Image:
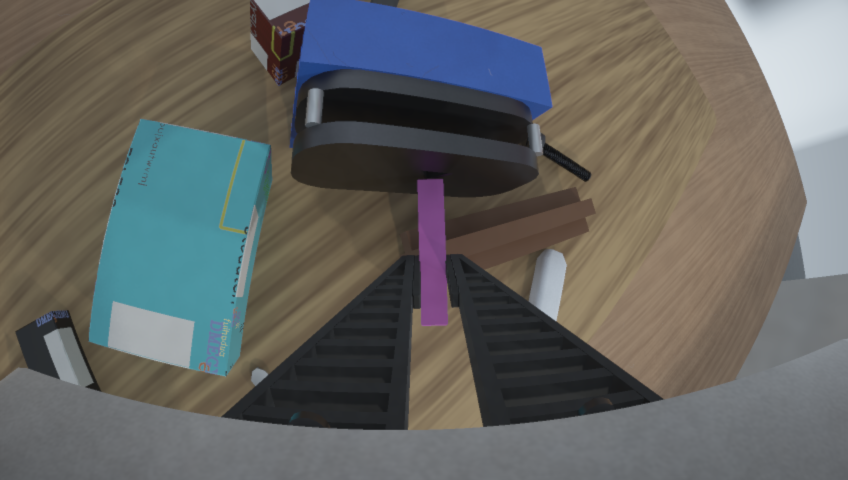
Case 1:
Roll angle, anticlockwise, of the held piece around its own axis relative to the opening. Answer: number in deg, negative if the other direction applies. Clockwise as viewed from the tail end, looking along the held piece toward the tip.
+21
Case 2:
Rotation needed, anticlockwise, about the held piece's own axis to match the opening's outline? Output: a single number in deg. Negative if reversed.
-21
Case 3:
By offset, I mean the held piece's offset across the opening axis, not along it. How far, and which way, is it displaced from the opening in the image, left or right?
1.3 mm left
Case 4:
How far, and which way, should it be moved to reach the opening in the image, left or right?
1.3 mm right
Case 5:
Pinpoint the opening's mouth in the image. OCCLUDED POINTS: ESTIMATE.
[433, 175]
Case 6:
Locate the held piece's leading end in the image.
[430, 180]
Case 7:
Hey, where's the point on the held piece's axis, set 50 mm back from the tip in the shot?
[434, 312]
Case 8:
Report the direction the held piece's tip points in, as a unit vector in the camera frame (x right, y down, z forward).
[-0.03, -0.99, 0.14]
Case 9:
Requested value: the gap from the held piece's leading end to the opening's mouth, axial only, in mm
1.6 mm
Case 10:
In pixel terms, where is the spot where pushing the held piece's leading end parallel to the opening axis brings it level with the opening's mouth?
[430, 177]
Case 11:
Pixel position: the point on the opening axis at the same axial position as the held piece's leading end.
[433, 179]
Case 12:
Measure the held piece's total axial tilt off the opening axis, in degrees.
0°
